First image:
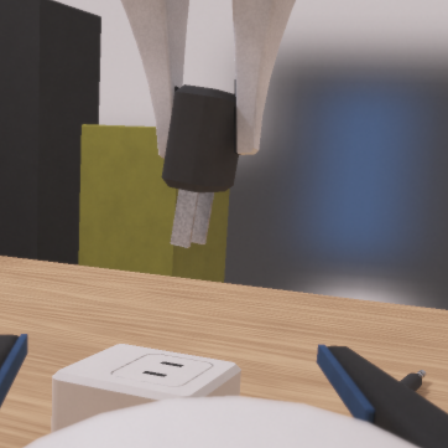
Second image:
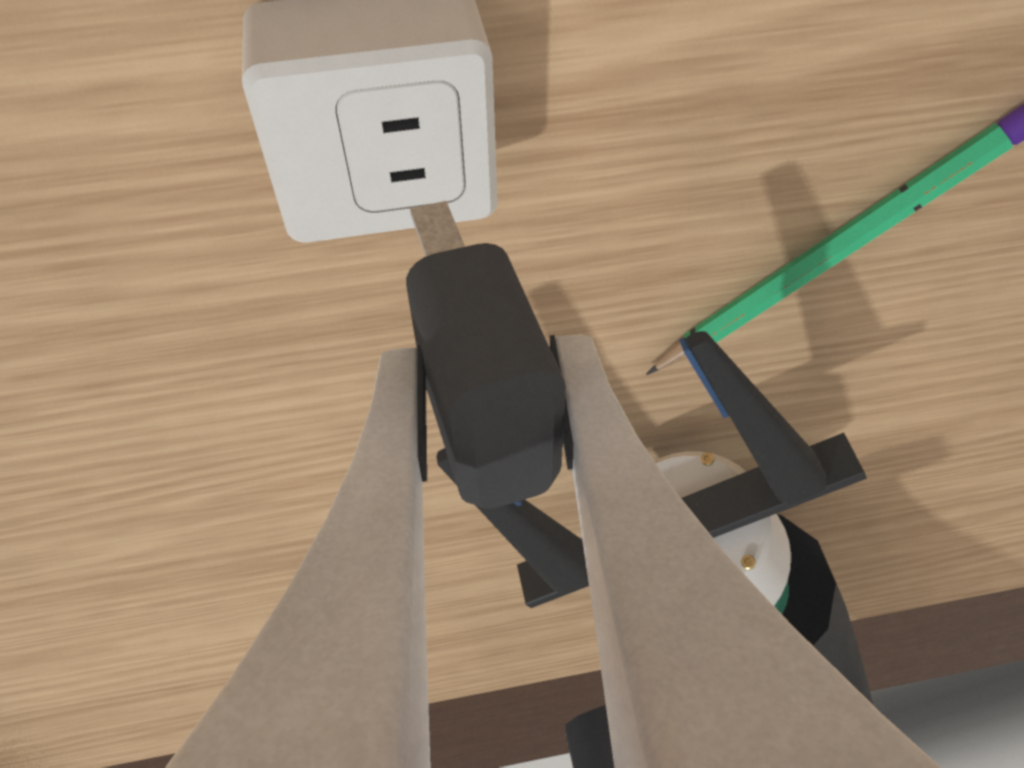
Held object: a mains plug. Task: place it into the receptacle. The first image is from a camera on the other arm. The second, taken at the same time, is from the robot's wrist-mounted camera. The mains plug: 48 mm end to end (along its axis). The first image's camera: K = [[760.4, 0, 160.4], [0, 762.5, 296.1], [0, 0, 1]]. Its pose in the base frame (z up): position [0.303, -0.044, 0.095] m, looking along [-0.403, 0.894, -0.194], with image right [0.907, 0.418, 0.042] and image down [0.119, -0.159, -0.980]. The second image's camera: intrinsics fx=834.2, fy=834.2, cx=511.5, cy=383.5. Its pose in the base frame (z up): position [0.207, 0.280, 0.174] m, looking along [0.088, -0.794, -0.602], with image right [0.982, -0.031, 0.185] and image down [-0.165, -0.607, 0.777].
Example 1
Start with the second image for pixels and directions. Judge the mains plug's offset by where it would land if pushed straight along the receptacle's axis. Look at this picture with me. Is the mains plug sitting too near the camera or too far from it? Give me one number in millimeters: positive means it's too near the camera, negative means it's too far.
+10.7 mm
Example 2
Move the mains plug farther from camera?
Yes
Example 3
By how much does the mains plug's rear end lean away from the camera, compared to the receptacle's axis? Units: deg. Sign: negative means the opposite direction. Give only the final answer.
-1
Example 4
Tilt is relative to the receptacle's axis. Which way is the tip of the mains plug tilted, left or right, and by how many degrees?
Left, 7 degrees
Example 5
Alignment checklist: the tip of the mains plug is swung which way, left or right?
left
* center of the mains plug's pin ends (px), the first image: (188, 244)
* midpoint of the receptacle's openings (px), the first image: (163, 368)
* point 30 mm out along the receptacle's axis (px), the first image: (167, 276)
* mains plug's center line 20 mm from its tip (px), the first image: (198, 182)
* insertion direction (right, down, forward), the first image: [-0.04, 0.98, 0.19]
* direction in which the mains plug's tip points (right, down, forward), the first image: [-0.15, 0.96, 0.23]
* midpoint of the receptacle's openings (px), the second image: (404, 150)
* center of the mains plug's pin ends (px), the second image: (431, 235)
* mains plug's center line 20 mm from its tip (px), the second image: (461, 315)
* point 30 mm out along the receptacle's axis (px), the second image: (421, 247)
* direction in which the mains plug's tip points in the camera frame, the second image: [-0.30, -0.74, 0.60]
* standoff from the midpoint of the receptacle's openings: 39.2 mm
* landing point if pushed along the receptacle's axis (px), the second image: (406, 105)
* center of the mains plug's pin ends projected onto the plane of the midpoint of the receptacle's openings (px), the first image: (182, 361)
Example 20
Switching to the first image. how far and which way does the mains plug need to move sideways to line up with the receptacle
6.0 mm left
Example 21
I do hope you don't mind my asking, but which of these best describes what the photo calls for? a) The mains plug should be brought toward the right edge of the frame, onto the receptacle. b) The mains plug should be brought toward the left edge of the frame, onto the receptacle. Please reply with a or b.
b
